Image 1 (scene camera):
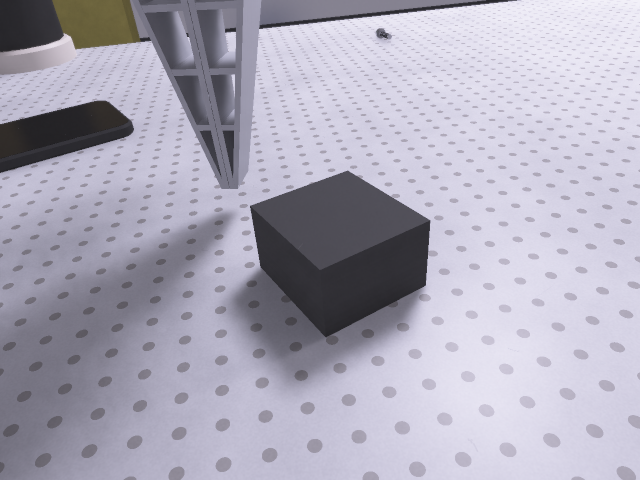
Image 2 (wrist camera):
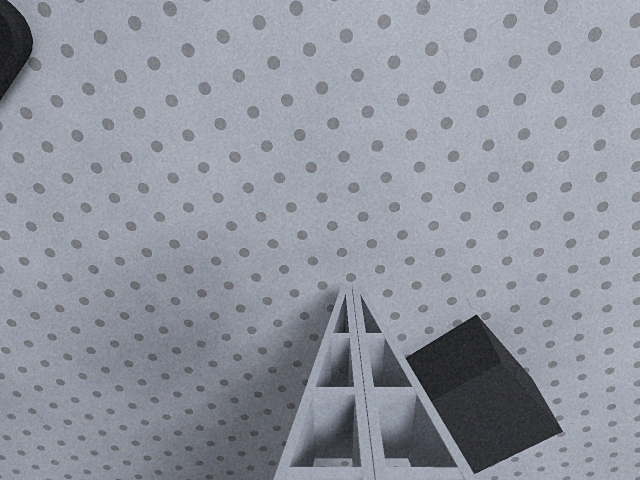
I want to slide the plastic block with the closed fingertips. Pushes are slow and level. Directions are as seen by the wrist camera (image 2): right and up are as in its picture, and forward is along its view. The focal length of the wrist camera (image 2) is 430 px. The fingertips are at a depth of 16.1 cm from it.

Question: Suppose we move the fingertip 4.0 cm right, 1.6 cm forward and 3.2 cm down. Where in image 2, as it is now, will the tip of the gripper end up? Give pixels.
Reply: (446, 377)

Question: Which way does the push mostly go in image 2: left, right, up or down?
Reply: right

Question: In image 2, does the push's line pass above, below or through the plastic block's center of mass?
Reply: Through it

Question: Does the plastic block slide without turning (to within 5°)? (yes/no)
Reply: yes

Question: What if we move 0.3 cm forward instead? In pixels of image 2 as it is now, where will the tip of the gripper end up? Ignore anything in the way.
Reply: (350, 305)
